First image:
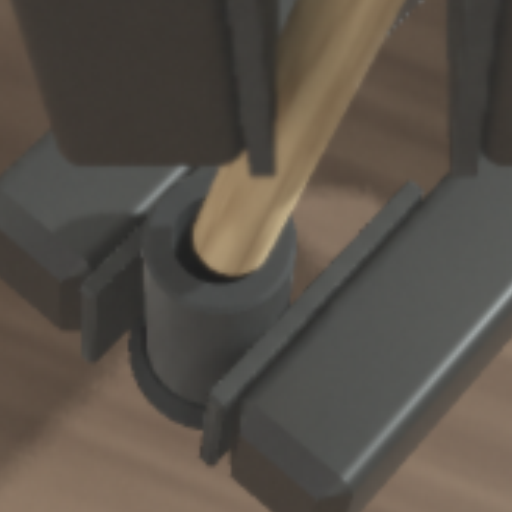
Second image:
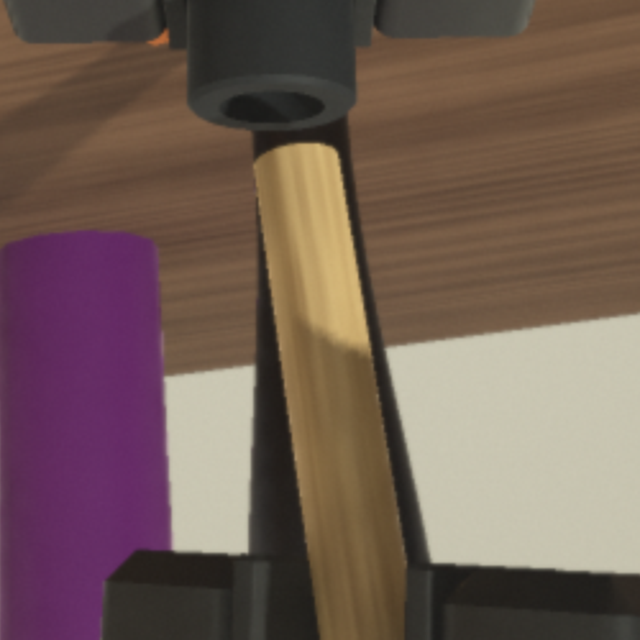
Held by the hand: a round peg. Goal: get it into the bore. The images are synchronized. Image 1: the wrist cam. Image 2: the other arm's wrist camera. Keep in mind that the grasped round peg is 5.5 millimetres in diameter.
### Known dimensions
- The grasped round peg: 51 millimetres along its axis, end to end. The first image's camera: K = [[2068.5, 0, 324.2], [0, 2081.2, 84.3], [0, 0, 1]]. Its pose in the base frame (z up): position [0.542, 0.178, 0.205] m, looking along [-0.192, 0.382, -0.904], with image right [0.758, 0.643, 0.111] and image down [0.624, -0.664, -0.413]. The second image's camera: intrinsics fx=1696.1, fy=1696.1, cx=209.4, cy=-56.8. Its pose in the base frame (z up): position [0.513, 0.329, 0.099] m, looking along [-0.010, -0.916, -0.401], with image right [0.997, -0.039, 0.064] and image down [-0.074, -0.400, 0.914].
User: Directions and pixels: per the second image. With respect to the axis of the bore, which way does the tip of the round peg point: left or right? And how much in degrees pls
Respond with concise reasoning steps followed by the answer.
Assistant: Tip at (295, 161)
20 mm back along its center line: (343, 472)
If it were straight, that would be at (303, 482)
The difference has a component of 39.5 px right
At about 16.79 px/mm, that's 39.5 / 16.79 = 2.4 mm
Its tail end leans asin(2.4 / 20) = 7° that way, so its tip points left
Final answer: 7° left
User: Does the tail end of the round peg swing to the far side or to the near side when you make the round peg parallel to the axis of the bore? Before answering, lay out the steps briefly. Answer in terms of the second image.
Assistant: If it were straight, the round peg would be seen about 74° from end-on
It's seen about 67° from end-on
Its tail end leans 74 - 67 = 7° to the near side, so its tip points to the far side
Final answer: Far side
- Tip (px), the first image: (231, 238)
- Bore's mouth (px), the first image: (219, 238)
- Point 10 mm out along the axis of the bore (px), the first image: (222, 182)
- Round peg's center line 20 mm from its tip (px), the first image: (293, 112)
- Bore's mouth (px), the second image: (271, 107)
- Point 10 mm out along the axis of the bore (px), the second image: (274, 259)
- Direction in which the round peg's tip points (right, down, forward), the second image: [-0.12, -0.85, 0.51]
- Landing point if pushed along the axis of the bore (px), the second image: (294, 109)
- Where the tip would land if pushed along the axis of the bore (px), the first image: (230, 256)
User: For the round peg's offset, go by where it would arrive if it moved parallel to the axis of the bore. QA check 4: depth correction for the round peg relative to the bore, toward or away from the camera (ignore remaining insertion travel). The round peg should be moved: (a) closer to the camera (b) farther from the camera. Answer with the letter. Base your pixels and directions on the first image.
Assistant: b
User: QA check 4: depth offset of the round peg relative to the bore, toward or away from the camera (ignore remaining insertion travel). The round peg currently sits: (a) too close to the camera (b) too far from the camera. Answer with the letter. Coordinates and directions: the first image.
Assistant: a
